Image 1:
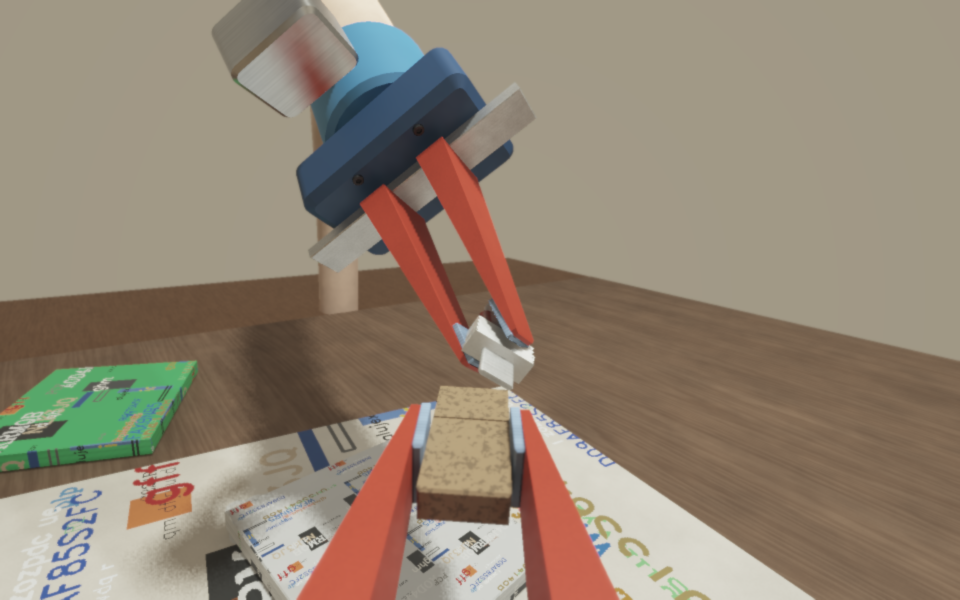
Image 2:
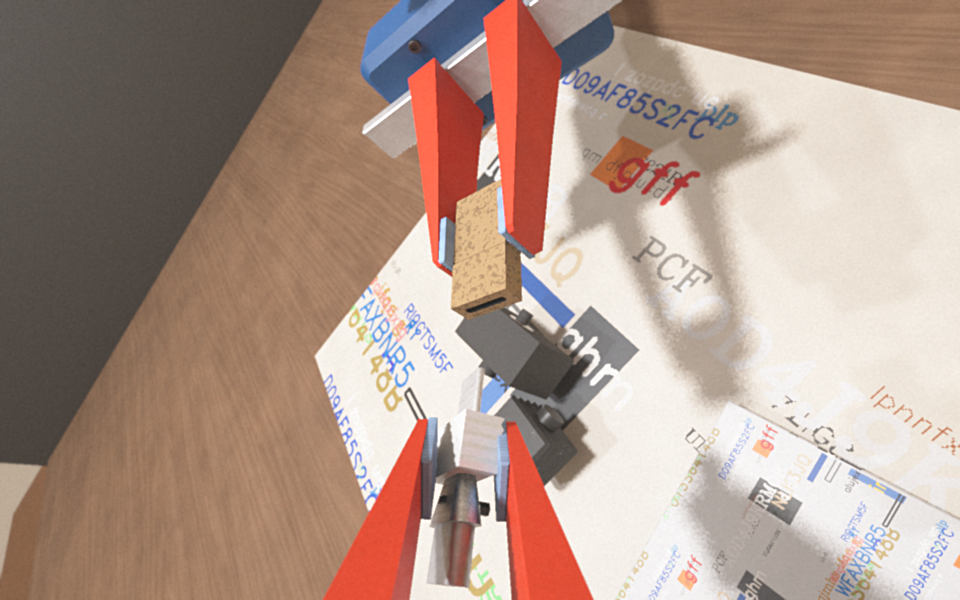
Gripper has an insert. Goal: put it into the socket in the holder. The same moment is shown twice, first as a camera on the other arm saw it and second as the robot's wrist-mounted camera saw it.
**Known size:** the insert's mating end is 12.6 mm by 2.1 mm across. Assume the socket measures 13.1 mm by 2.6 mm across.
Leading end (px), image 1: (495, 379)
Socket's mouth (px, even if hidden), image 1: (473, 400)
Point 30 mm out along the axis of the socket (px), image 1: (478, 352)
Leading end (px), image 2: (473, 375)
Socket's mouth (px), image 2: (485, 305)
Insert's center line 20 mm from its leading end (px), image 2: (463, 454)
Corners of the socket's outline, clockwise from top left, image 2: (464, 310), (502, 296), (508, 300), (469, 313)
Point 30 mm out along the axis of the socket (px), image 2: (483, 416)
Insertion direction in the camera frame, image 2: [0.02, -0.86, 0.51]
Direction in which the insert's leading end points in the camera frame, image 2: [0.11, -0.83, 0.55]
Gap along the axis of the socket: 1.8 cm
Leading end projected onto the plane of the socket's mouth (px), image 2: (474, 315)
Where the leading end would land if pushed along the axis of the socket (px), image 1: (495, 411)
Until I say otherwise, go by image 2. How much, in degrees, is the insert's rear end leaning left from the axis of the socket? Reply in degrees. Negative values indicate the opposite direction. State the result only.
5
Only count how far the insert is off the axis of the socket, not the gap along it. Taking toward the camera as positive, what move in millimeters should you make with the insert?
6 mm
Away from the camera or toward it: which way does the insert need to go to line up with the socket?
toward
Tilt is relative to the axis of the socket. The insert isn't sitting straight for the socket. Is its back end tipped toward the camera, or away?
Toward
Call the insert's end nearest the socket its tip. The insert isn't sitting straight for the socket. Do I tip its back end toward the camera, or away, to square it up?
Away
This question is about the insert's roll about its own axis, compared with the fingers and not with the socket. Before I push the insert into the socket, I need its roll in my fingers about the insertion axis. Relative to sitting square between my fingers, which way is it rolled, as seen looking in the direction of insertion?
Clockwise
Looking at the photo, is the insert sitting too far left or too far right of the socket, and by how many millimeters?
Too far left, 3 mm
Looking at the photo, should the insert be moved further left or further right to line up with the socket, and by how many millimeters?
Further right, 3 mm
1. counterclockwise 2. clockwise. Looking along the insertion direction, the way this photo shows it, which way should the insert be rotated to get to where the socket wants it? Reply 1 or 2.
2
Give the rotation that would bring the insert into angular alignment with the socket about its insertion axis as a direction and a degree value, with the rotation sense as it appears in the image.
clockwise 30 deg
